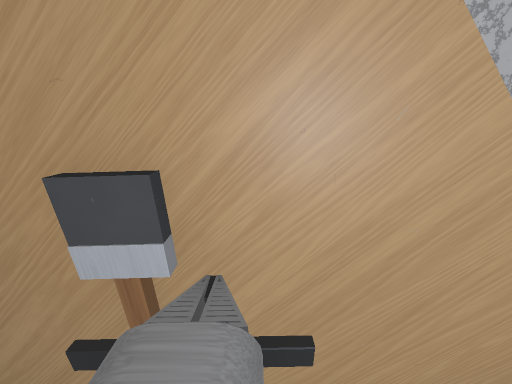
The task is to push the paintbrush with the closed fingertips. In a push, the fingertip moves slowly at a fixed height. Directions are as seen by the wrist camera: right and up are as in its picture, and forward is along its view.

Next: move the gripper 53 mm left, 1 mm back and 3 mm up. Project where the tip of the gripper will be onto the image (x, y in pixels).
[137, 273]

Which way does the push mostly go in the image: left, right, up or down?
left

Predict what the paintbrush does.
It slides along with almost no turn.
